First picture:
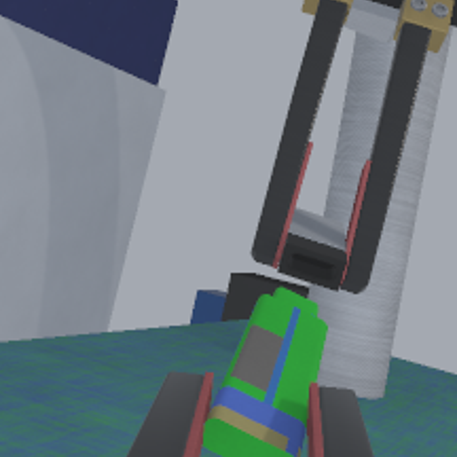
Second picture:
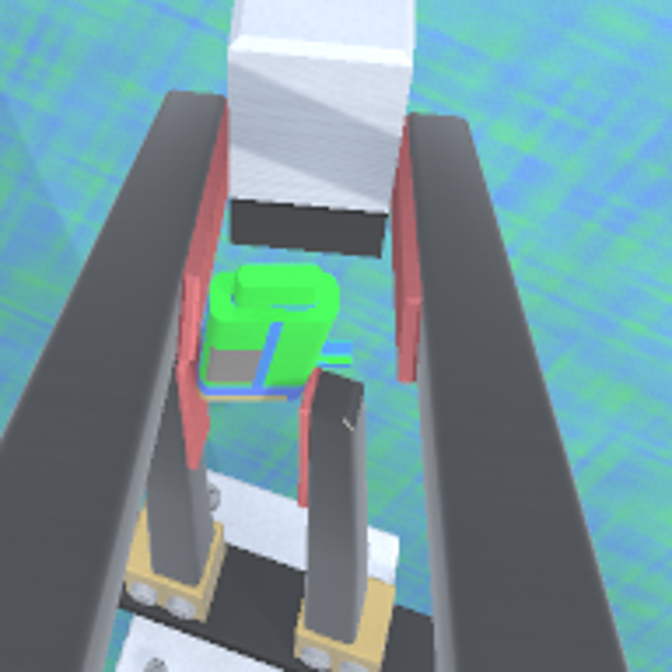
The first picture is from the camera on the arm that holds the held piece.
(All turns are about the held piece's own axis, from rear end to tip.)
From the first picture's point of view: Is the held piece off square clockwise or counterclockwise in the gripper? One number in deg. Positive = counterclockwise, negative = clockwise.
-18

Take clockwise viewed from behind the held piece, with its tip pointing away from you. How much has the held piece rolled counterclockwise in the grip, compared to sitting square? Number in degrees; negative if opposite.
-18

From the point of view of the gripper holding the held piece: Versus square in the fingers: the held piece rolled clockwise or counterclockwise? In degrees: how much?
clockwise, 18°

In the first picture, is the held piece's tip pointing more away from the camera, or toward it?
away

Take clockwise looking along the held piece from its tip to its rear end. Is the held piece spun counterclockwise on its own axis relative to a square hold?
yes
